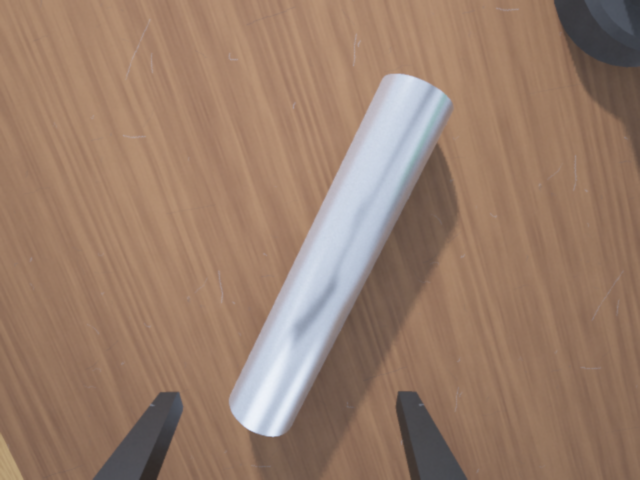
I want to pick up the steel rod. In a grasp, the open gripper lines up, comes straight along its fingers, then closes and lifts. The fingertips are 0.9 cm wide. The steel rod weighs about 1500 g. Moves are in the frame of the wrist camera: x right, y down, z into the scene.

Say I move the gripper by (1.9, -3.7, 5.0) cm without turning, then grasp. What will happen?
It slips out of the fingers as they lift.
